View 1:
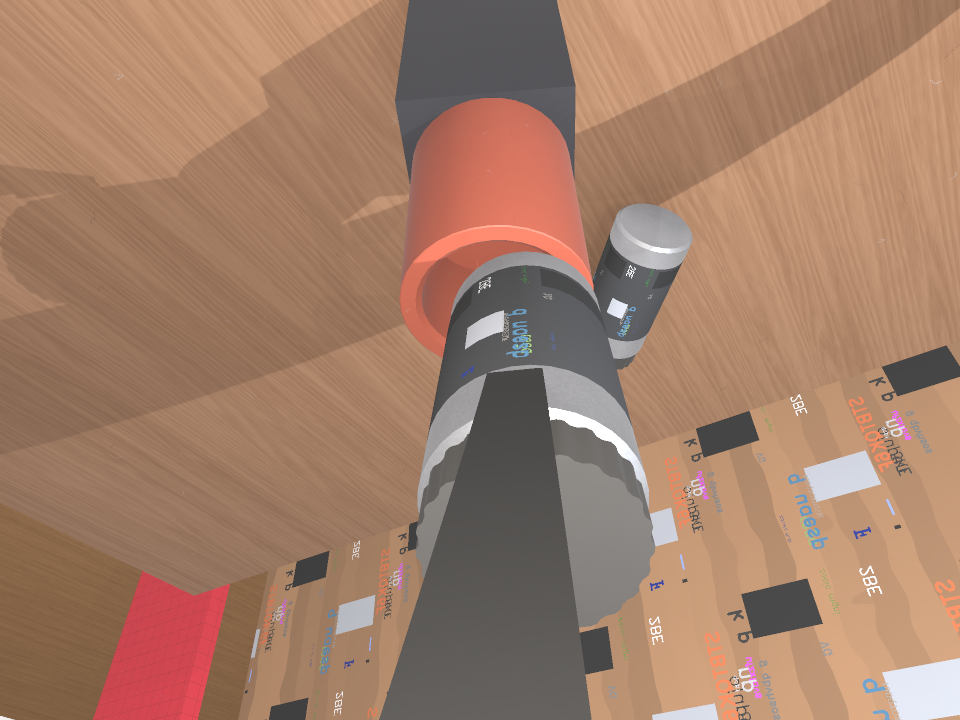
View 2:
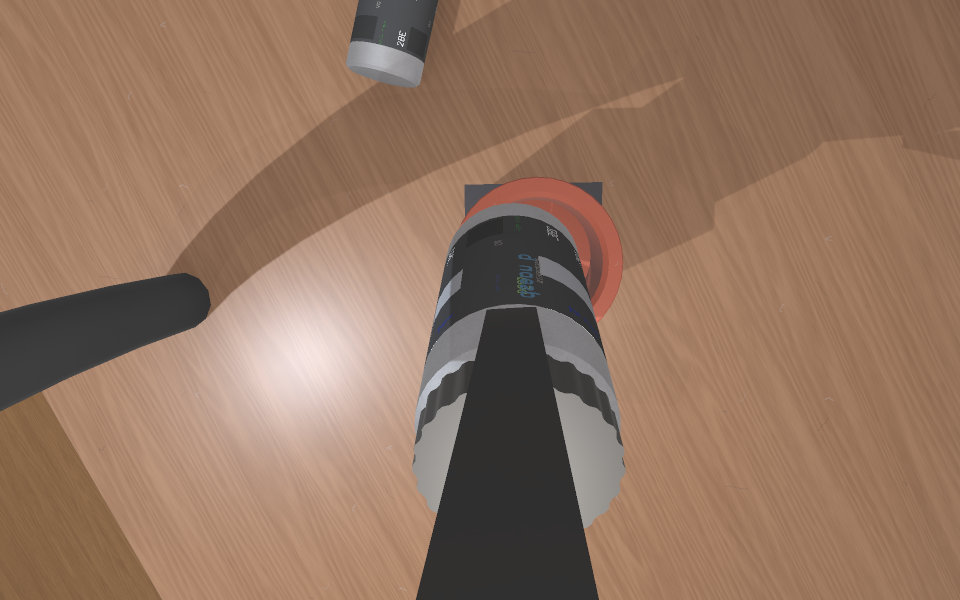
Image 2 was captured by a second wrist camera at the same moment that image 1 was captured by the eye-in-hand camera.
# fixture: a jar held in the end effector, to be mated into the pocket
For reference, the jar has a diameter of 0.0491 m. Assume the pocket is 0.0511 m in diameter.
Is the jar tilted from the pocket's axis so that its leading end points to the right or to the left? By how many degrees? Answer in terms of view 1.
right, 2 deg

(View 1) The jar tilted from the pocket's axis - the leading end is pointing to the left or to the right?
right

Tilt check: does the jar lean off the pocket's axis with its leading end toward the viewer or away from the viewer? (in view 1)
away

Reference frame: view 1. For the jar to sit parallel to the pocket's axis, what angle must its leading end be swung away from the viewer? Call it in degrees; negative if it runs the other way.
-20

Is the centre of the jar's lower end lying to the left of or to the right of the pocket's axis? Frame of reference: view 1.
right
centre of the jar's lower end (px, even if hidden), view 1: (525, 320)
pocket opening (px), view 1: (496, 304)
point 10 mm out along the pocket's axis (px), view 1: (497, 325)
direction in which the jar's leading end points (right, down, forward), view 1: [0.04, -0.45, 0.89]
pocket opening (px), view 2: (536, 263)
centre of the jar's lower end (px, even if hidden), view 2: (512, 264)
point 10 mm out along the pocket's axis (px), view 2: (537, 265)
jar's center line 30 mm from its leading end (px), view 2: (513, 301)
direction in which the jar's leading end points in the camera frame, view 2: [0.04, -0.45, 0.89]
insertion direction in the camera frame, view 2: [0.07, -0.12, 0.99]
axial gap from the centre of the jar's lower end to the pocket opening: 8 mm
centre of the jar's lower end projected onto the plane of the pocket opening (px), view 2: (512, 262)
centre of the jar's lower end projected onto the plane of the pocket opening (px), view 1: (523, 304)
